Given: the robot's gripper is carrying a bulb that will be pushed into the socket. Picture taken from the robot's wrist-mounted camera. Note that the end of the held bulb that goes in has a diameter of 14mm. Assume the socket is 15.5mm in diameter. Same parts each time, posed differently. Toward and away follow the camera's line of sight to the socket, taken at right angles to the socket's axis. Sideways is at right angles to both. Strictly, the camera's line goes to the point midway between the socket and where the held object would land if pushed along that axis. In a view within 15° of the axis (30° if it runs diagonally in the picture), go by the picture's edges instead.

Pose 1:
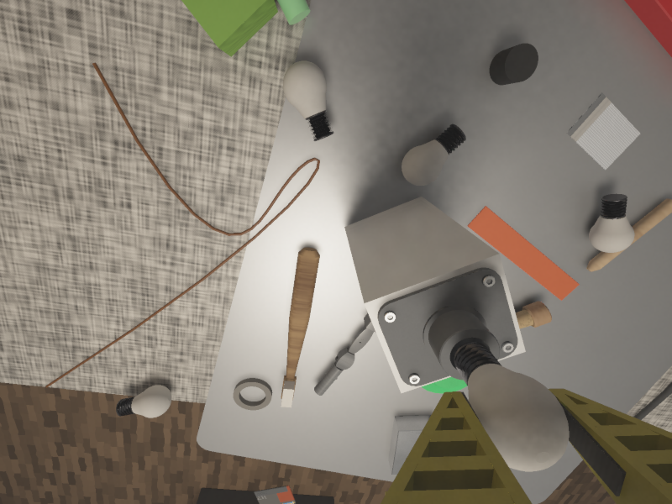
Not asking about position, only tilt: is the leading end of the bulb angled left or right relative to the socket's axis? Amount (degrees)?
0 degrees
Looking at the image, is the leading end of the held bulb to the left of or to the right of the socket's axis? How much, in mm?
Left, 0.1 mm
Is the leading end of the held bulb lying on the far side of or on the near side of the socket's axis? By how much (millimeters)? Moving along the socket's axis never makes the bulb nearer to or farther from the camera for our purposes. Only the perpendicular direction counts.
0.0 mm
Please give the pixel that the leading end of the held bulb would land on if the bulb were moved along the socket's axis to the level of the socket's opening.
(469, 355)

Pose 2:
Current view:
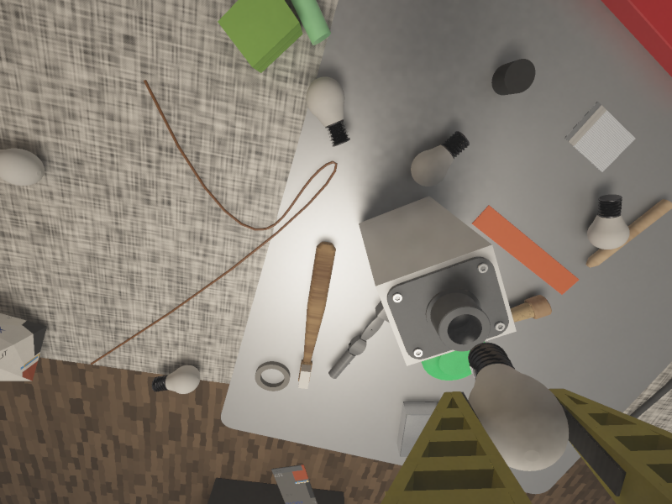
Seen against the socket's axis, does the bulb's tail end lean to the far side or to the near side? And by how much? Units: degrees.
Near side, 5 degrees
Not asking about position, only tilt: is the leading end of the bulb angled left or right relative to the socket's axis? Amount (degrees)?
Right, 7 degrees
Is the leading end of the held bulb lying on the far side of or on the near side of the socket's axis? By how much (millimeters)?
Near side, 1.7 mm
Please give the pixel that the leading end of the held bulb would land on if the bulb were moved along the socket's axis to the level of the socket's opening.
(463, 326)

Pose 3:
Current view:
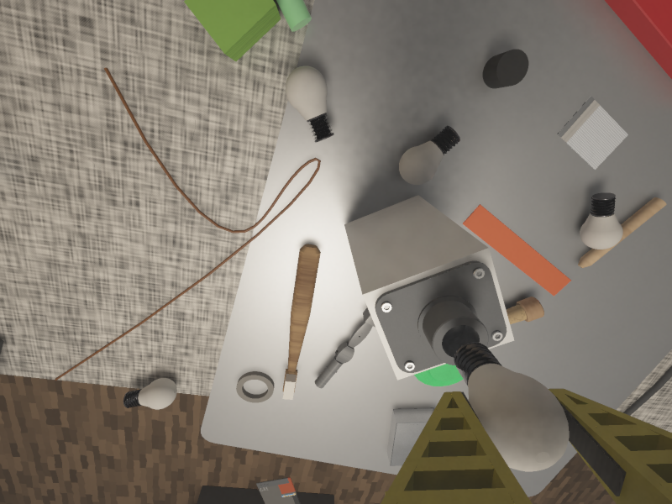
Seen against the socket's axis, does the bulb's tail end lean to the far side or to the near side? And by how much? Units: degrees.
0 degrees
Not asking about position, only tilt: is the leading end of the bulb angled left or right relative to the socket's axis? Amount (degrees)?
0 degrees
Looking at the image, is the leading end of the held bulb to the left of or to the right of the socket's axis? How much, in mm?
0.0 mm
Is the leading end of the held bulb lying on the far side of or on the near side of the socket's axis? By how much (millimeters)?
0.0 mm
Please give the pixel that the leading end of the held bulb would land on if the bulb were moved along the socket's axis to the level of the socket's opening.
(460, 341)

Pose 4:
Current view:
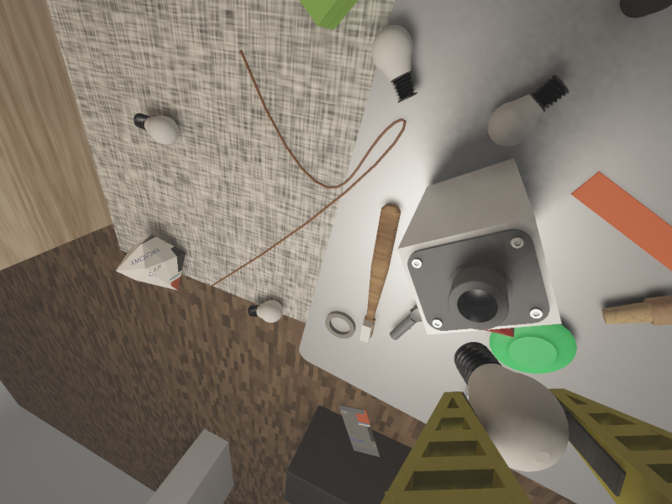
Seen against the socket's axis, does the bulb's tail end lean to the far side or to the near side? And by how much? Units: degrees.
Near side, 5 degrees
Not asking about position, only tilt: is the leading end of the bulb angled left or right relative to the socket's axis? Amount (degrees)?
Left, 26 degrees
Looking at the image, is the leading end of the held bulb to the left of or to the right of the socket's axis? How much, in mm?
Left, 0.3 mm
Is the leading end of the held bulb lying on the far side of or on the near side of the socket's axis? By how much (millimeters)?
Far side, 12.0 mm
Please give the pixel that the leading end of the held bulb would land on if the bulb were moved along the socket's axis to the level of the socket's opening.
(473, 330)

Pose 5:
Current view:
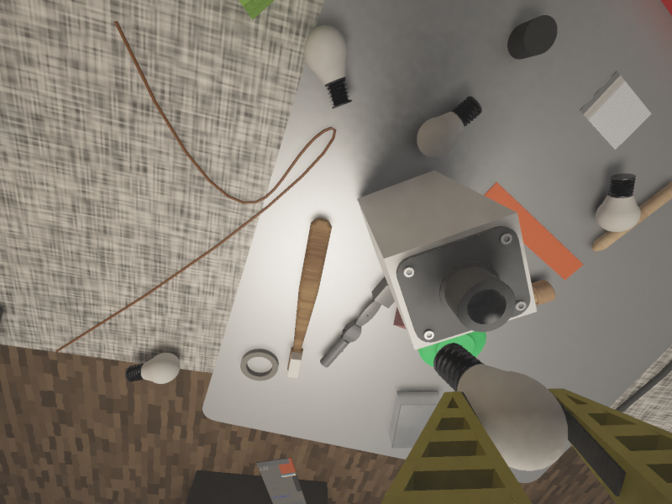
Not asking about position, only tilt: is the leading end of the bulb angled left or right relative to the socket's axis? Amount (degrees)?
Left, 14 degrees
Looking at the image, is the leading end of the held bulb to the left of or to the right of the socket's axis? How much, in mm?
Left, 23.5 mm
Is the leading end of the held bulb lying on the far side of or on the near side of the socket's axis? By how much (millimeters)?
Far side, 0.8 mm
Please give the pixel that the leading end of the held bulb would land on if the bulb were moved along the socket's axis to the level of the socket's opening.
(438, 340)

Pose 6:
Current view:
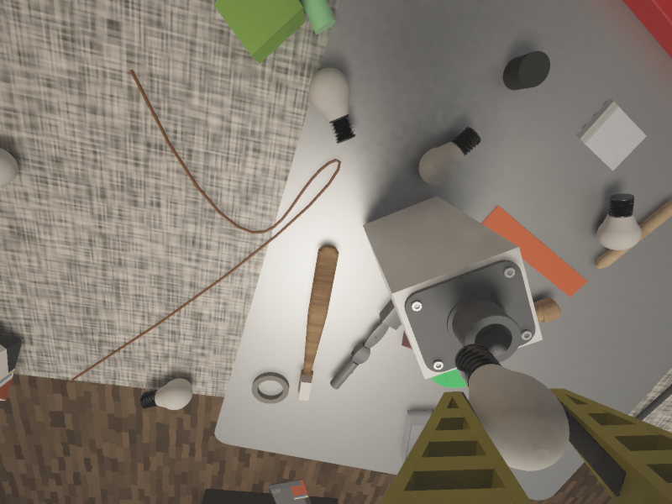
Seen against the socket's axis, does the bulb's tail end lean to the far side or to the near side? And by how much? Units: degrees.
Near side, 2 degrees
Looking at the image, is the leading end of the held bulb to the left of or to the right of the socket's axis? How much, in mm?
Left, 11.0 mm
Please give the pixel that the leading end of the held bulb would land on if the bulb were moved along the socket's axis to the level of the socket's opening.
(461, 343)

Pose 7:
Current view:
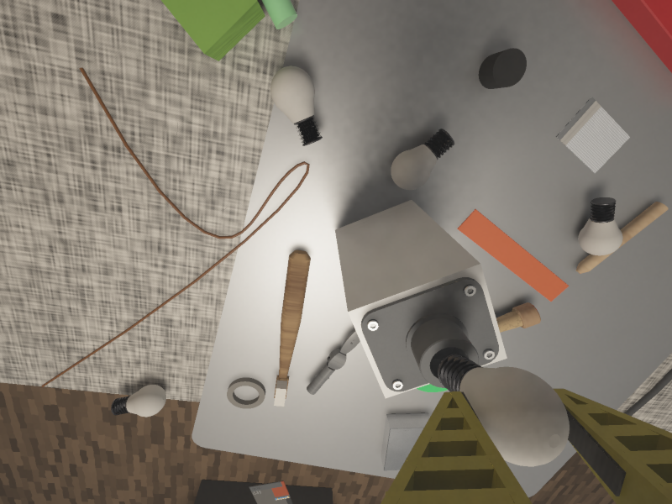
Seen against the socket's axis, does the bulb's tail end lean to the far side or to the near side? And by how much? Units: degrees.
Near side, 5 degrees
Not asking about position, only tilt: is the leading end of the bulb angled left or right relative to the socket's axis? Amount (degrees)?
Left, 19 degrees
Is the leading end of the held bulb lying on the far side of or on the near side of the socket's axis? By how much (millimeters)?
Far side, 0.2 mm
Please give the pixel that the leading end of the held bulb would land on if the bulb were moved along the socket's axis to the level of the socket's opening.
(449, 364)

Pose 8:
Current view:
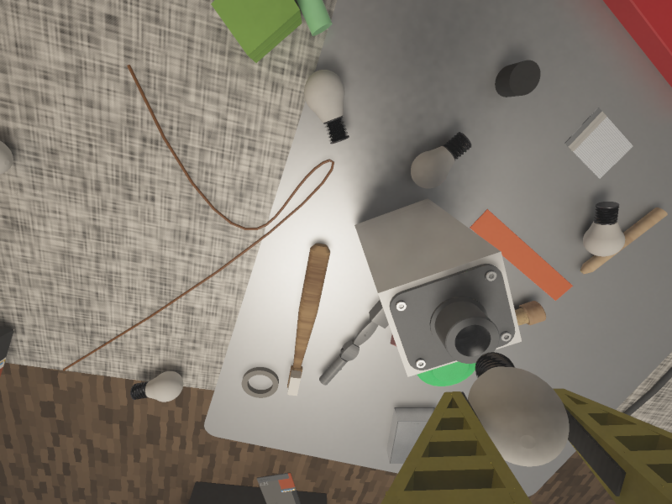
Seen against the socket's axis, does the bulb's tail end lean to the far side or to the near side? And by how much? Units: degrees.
Near side, 19 degrees
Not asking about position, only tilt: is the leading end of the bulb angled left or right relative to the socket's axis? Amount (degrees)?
Right, 6 degrees
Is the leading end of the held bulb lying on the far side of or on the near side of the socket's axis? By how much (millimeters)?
Far side, 2.0 mm
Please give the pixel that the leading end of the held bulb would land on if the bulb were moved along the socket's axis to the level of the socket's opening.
(474, 344)
